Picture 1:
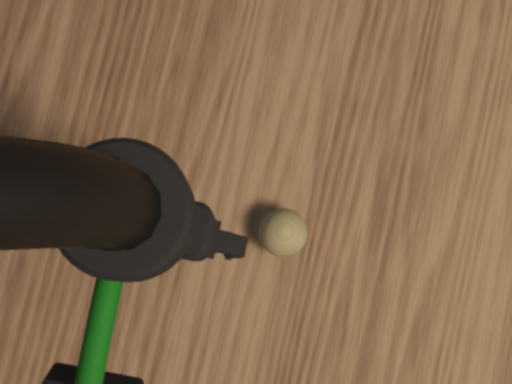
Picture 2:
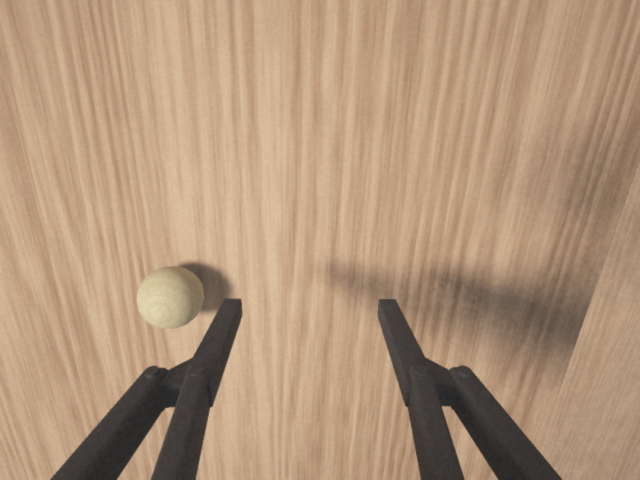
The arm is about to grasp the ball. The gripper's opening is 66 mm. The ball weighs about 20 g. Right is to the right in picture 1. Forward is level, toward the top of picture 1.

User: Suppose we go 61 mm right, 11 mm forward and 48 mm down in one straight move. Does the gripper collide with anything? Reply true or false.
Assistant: true
